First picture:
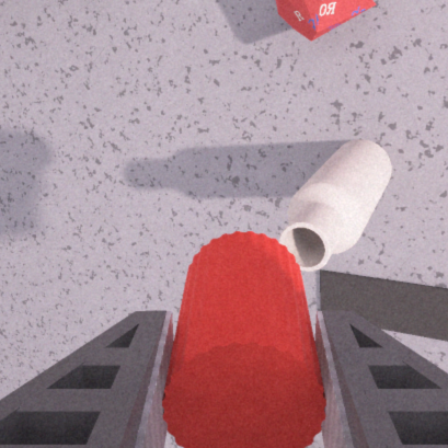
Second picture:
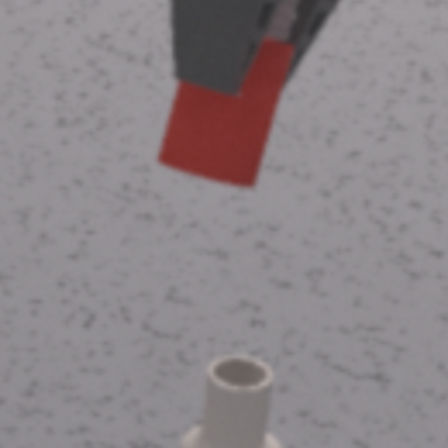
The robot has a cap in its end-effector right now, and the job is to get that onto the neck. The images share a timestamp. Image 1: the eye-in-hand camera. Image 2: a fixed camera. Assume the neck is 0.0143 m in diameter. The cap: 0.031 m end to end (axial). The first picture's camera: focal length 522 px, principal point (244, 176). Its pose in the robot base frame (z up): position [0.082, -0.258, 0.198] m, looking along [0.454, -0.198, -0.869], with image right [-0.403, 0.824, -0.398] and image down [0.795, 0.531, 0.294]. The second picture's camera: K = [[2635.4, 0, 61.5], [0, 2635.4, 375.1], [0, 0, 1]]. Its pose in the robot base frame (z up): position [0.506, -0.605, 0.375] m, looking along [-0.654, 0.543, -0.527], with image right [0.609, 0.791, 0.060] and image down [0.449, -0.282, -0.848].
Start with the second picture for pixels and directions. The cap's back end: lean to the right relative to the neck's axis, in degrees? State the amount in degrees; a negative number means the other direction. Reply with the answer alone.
9

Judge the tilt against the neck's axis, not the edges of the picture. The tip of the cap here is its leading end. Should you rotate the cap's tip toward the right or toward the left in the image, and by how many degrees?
Toward the right, 9°

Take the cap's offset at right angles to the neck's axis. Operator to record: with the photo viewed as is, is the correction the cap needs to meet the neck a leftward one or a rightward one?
Rightward

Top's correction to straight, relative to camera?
22° toward the camera.

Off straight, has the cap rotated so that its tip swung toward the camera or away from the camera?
Toward the camera

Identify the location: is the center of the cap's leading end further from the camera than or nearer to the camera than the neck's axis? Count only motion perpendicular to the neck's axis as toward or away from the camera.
Further

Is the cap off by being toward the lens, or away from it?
Away from the lens, 6.3 mm.

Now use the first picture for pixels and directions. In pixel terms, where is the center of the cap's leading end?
(244, 282)

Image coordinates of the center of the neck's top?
(303, 247)

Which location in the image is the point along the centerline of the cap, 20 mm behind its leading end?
(244, 355)

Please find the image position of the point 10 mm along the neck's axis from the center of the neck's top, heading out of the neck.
(291, 264)

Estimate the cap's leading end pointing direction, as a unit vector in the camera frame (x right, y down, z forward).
[0.00, -0.35, 0.94]

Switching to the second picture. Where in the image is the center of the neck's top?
(240, 372)

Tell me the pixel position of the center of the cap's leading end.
(205, 174)

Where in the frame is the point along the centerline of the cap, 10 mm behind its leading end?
(218, 128)

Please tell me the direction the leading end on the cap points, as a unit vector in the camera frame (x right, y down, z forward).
[-0.26, 0.95, 0.18]

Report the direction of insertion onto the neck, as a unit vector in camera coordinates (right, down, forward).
[-0.06, 0.85, 0.53]

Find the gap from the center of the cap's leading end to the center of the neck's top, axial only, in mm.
44.1

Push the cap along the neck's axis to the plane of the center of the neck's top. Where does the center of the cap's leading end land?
(187, 352)

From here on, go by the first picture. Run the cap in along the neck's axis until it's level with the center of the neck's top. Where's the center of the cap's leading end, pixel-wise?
(312, 202)
